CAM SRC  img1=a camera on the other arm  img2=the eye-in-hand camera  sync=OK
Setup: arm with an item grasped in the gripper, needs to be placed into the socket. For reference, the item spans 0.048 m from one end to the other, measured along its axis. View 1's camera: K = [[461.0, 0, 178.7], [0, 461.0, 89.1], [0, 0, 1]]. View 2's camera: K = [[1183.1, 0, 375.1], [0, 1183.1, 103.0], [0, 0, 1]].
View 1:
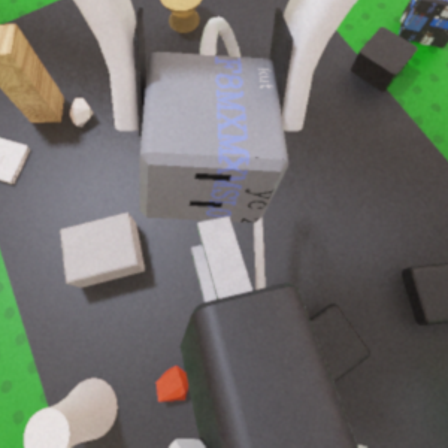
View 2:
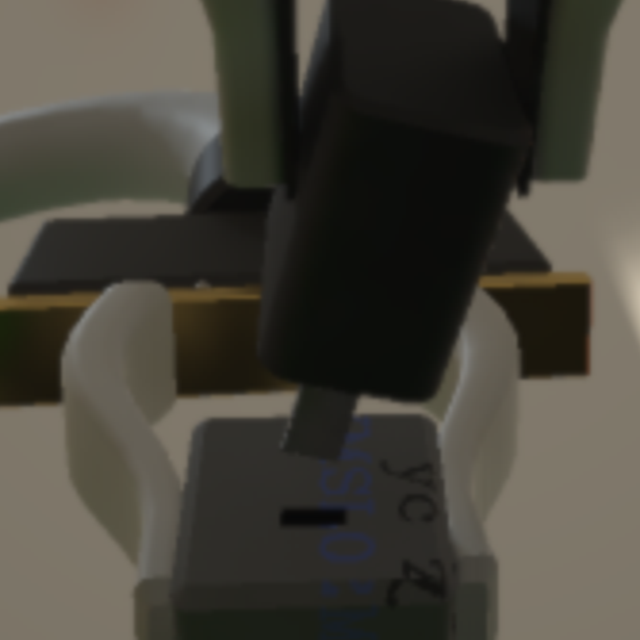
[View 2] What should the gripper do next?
Swing the item's tail end 15 degrees to the left, pivoting on its leading end. Then slide it straight in.
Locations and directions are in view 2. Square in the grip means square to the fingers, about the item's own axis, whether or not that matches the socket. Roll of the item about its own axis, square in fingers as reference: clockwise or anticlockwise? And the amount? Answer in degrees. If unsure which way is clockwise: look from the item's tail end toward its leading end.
0 degrees
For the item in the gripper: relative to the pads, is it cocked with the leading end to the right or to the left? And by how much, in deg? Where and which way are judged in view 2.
15 degrees left
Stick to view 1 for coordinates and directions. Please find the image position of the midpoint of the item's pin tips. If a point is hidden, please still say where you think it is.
(208, 232)
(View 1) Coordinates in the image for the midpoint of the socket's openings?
(209, 191)
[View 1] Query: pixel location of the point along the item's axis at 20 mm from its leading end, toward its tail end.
(238, 337)
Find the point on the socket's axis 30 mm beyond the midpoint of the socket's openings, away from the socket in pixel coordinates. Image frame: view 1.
(212, 344)
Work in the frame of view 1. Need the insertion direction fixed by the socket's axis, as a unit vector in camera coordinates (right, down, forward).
[0.02, -0.77, 0.64]
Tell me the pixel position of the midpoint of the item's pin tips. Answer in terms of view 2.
(309, 414)
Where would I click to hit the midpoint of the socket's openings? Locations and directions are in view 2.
(314, 475)
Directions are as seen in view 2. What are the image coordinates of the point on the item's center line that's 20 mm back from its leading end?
(353, 273)
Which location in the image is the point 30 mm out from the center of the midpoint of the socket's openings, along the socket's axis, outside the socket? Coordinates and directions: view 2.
(309, 264)
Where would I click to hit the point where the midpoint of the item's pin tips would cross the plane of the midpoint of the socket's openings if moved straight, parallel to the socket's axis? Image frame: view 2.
(311, 475)
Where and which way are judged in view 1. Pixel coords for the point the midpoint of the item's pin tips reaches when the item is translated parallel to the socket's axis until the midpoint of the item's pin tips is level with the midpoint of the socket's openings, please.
(207, 191)
